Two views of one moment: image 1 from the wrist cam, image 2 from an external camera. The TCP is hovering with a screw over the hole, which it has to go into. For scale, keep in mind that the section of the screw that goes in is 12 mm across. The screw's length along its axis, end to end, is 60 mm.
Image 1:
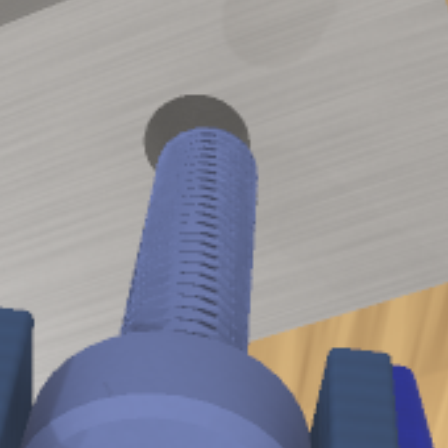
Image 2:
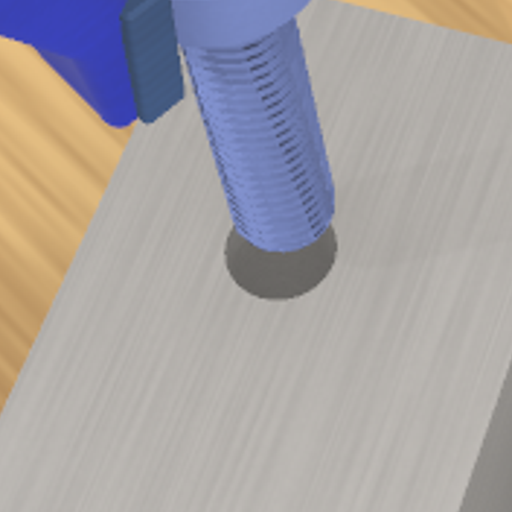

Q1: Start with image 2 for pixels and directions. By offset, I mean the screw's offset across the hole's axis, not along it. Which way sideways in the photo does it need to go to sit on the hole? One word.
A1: left
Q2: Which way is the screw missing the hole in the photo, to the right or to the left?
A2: It's missing it to the right.
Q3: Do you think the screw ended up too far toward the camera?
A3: No
